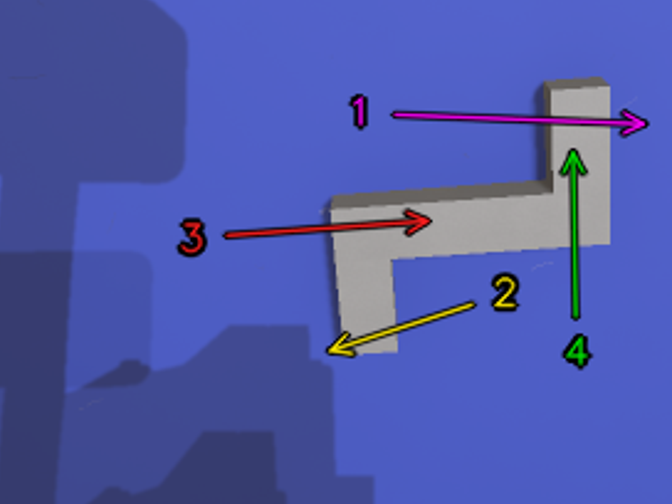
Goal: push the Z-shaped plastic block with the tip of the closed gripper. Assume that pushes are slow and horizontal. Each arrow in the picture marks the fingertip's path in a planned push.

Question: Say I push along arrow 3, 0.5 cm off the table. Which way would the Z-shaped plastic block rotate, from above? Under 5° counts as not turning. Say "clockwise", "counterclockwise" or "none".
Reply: none
